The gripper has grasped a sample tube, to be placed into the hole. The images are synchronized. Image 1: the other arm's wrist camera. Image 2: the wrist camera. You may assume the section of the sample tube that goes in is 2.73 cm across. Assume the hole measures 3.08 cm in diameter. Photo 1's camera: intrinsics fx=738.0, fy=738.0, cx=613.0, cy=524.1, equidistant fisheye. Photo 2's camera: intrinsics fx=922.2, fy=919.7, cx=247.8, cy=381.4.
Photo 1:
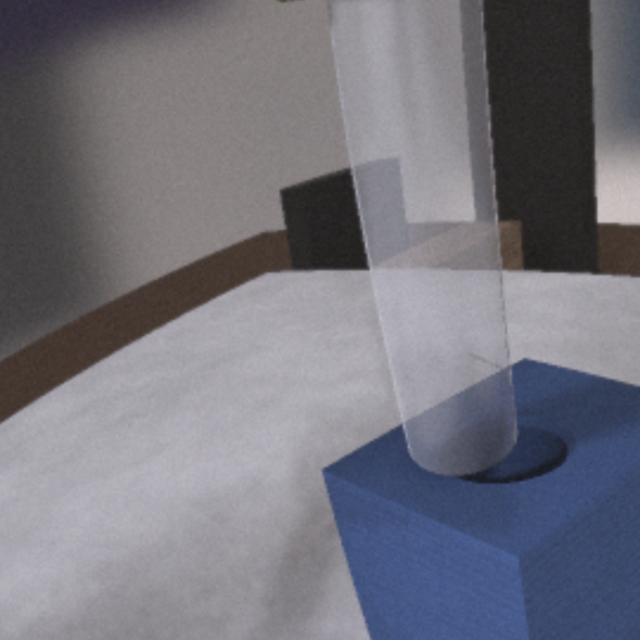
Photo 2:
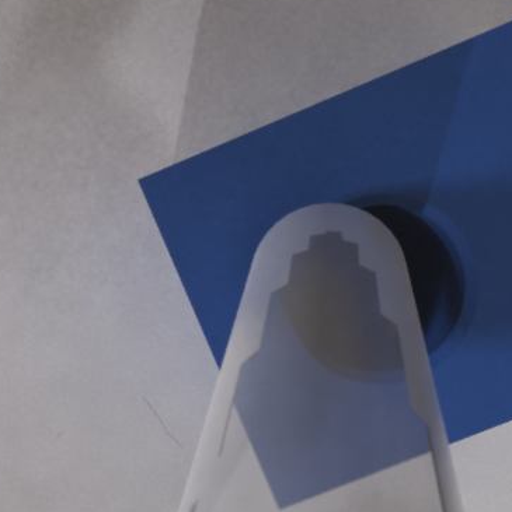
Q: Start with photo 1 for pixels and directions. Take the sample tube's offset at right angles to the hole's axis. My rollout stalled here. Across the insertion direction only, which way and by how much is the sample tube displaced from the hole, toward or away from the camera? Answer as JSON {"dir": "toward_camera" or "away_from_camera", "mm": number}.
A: {"dir": "toward_camera", "mm": 1.1}
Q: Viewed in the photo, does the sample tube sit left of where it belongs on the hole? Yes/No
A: Yes
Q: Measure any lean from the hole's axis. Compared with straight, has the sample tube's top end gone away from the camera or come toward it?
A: Toward
